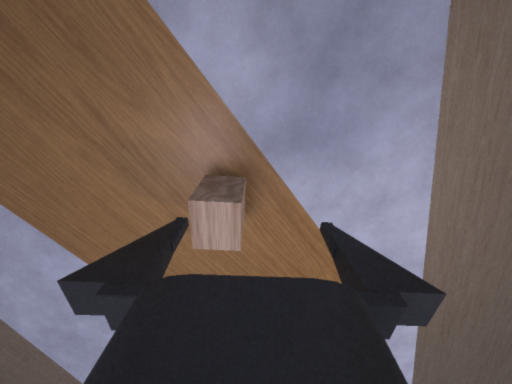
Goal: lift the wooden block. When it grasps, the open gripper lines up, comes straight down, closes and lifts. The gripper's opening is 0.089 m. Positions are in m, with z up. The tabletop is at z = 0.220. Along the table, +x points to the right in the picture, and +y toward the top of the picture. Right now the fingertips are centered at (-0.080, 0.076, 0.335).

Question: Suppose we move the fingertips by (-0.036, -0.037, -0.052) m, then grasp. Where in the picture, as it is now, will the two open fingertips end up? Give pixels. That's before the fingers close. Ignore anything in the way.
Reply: (174, 223) and (264, 226)

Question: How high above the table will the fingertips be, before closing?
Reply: 0.063 m

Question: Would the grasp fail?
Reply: No
